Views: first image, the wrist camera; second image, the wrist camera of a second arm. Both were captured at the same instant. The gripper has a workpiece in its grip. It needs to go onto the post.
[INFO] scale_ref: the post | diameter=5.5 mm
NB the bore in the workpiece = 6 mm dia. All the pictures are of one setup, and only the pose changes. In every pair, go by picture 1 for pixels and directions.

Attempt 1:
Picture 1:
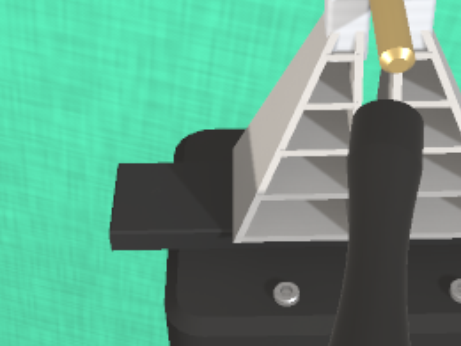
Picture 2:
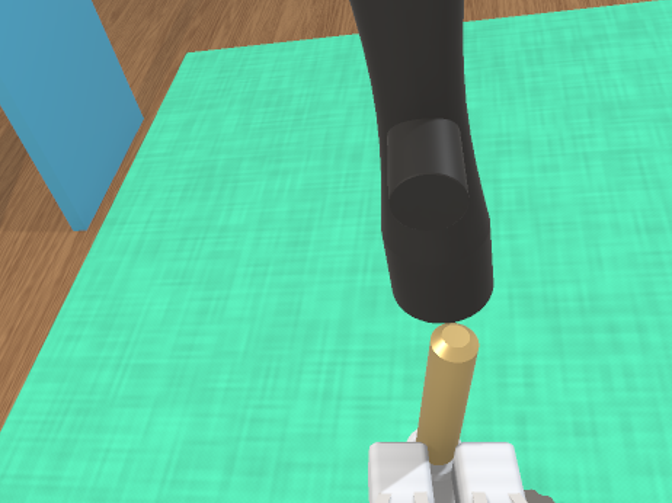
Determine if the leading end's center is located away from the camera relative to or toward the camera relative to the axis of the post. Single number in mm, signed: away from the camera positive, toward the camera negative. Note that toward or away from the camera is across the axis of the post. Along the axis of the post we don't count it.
0.9

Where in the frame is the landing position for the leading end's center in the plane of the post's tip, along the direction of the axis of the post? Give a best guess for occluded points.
(379, 72)

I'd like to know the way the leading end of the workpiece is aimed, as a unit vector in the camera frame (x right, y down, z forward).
[0.19, -0.68, 0.71]

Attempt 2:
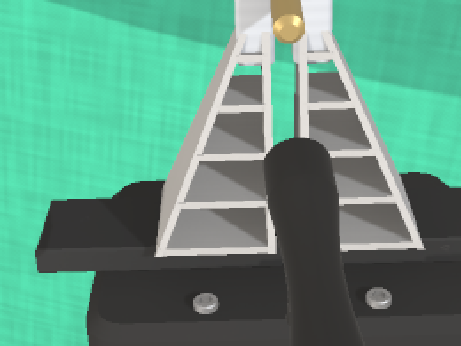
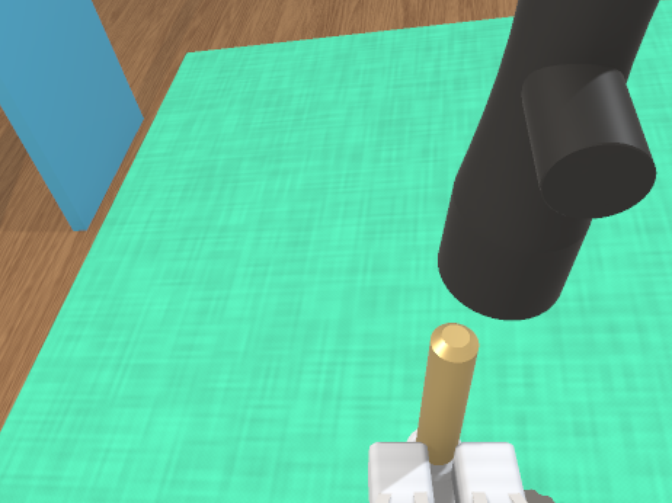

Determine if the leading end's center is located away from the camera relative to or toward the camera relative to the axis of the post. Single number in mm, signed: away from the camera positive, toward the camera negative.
10.5

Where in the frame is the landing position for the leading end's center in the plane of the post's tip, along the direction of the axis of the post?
(288, 86)

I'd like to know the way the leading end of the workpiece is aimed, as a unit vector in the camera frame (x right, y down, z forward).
[-0.03, -0.55, 0.83]

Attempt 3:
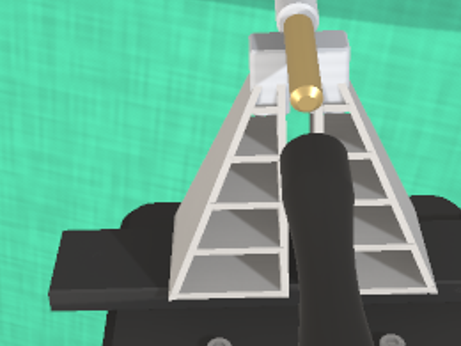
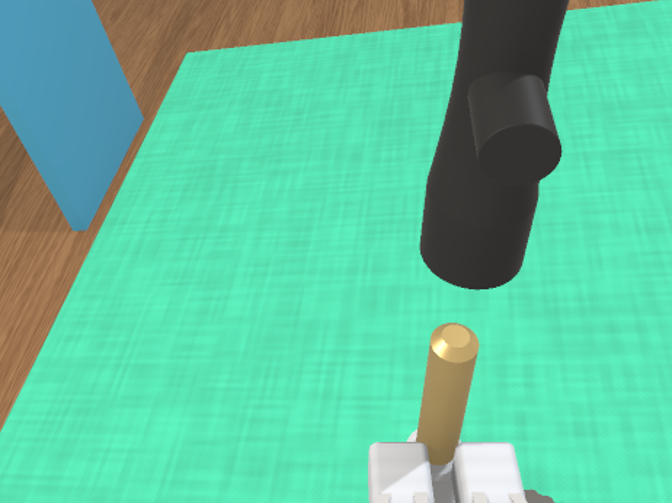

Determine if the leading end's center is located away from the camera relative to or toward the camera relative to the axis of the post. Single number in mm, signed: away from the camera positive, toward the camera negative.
0.0

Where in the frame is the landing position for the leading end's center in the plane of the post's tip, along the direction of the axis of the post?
(307, 103)

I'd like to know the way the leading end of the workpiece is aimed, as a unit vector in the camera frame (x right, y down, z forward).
[0.01, -0.57, 0.82]
